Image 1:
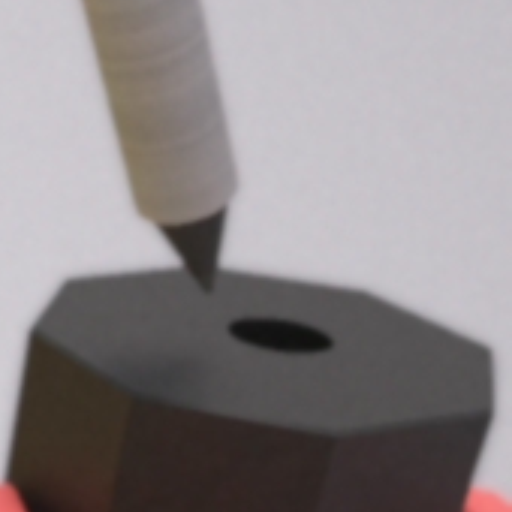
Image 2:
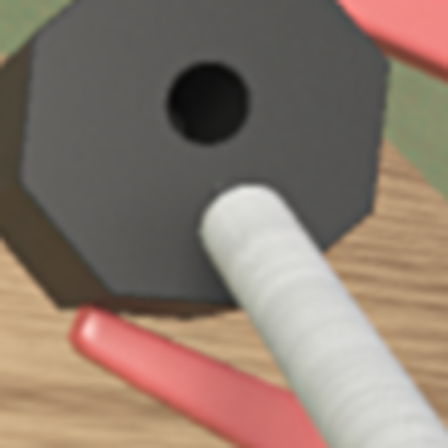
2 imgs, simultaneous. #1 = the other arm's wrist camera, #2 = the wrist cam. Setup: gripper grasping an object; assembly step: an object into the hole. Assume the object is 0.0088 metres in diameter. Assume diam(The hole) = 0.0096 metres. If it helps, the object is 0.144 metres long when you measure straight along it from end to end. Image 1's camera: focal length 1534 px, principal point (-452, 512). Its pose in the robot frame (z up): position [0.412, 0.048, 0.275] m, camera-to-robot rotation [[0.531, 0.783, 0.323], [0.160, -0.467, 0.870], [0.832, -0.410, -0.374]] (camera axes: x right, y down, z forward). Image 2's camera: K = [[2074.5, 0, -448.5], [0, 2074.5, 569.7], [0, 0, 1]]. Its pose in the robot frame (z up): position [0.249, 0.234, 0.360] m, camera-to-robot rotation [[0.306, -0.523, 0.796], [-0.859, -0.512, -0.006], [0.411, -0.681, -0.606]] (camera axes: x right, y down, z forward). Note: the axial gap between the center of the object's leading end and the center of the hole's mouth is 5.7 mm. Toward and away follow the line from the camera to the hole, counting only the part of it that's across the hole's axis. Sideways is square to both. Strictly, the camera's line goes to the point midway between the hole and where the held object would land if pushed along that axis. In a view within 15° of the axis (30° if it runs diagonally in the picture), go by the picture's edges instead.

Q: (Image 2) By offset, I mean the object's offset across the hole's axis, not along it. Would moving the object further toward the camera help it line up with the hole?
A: No
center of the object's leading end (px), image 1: (209, 290)

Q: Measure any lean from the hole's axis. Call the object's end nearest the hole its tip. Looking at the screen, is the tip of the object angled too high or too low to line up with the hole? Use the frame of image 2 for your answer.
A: Too high
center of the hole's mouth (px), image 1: (279, 335)
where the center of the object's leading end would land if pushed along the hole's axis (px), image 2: (204, 193)
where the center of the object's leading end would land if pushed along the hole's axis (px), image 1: (196, 348)
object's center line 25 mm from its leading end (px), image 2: (280, 280)
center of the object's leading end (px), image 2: (219, 187)
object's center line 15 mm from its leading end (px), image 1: (177, 156)
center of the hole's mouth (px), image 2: (208, 103)

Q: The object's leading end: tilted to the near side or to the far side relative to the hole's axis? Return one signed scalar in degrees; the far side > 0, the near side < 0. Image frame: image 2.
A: 13

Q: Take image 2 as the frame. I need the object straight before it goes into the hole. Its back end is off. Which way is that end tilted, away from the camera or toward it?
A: Toward the camera.
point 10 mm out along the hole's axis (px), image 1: (304, 235)
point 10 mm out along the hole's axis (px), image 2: (234, 88)

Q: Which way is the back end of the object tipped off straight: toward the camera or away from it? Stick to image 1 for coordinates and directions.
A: The back end is tipped toward the camera.

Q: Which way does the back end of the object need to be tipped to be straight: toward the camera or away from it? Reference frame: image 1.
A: The back end needs to be tipped away from the camera.
